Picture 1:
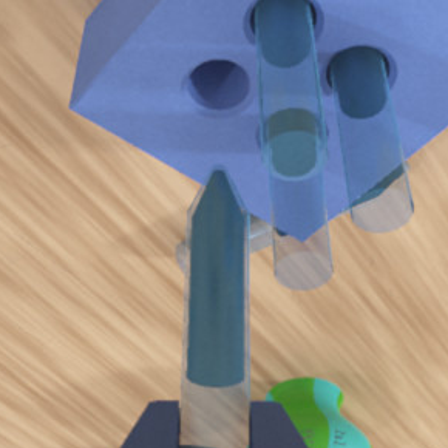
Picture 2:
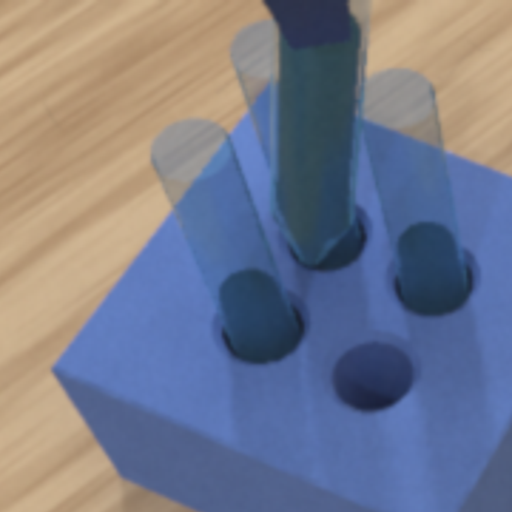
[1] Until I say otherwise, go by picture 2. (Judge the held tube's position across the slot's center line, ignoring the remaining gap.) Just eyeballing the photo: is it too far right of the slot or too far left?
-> It's too far left.

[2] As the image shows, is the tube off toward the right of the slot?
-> No

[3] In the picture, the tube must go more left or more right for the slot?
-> More right

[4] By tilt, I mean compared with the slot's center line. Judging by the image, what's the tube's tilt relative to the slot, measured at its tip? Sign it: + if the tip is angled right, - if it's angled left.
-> -13°
